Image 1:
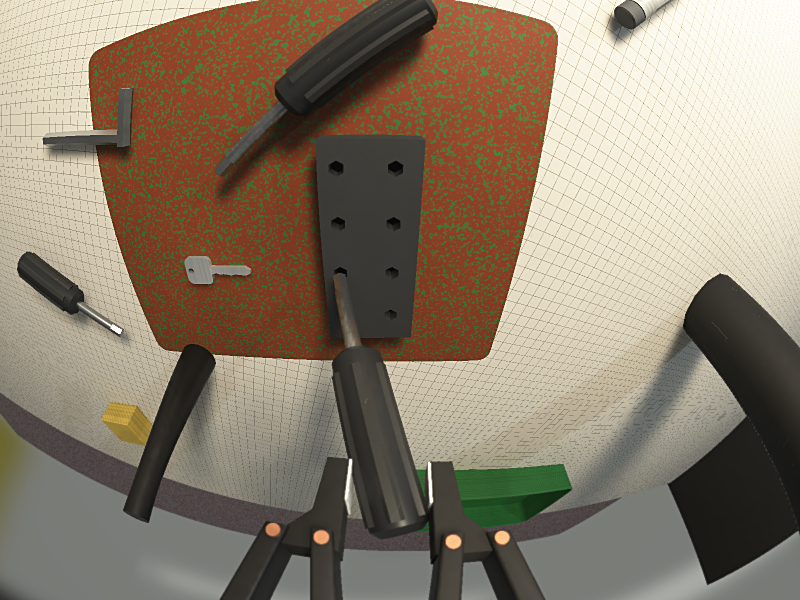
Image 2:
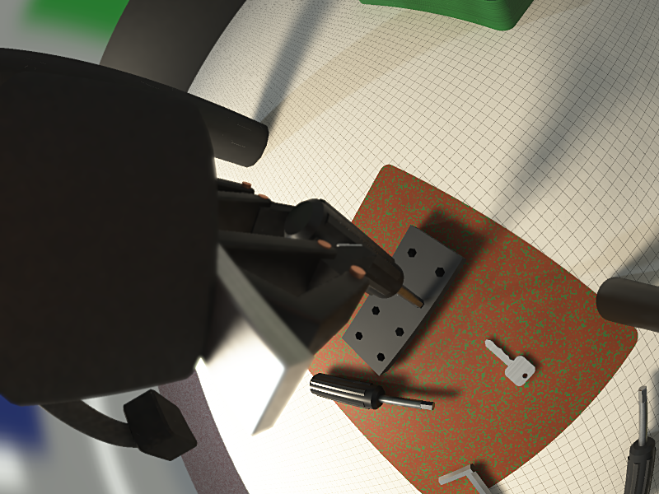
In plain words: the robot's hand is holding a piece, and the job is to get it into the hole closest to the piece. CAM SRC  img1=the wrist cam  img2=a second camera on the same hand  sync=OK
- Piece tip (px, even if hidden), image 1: (339, 277)
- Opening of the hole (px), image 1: (340, 273)
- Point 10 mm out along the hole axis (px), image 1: (338, 283)
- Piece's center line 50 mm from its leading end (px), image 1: (356, 360)
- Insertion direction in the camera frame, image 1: [-0.06, -0.58, 0.81]
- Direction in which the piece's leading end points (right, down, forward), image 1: [-0.26, -0.75, 0.60]
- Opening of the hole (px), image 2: (419, 303)
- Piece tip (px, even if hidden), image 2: (419, 303)
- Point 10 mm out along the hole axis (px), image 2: (414, 304)
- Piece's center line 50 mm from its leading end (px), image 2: (387, 280)
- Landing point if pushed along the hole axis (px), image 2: (420, 303)
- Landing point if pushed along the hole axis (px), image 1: (339, 274)
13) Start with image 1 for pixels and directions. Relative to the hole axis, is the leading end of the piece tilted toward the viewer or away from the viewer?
Toward
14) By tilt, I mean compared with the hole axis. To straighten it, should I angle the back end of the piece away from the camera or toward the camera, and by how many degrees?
Toward the camera, 12 degrees
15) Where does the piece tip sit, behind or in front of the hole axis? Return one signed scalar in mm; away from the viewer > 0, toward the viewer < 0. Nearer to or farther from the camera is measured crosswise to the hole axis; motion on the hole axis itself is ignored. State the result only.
1
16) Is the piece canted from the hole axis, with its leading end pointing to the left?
Yes
